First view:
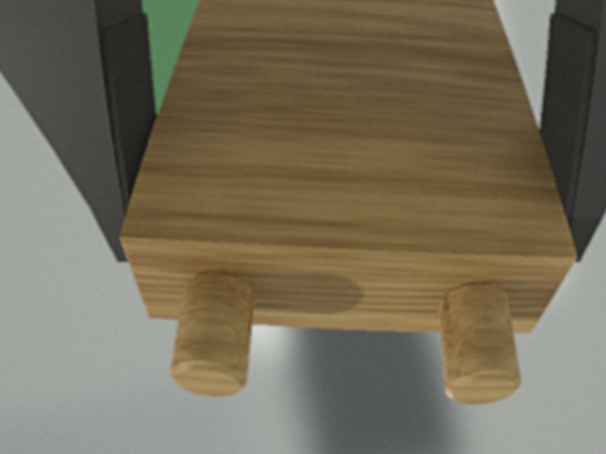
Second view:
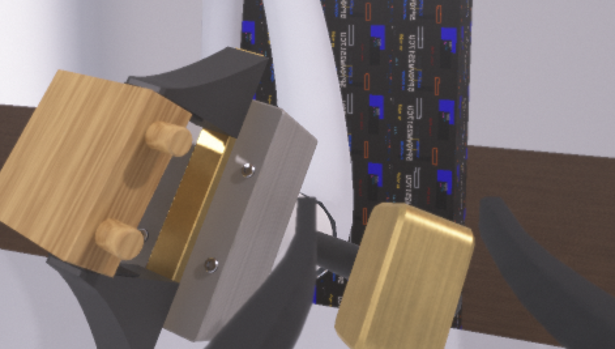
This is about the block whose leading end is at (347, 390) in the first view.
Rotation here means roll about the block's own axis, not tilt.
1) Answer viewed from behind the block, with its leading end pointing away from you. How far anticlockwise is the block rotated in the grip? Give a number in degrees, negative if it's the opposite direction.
4
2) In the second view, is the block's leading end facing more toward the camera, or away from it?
Toward
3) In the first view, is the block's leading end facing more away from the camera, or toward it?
Toward
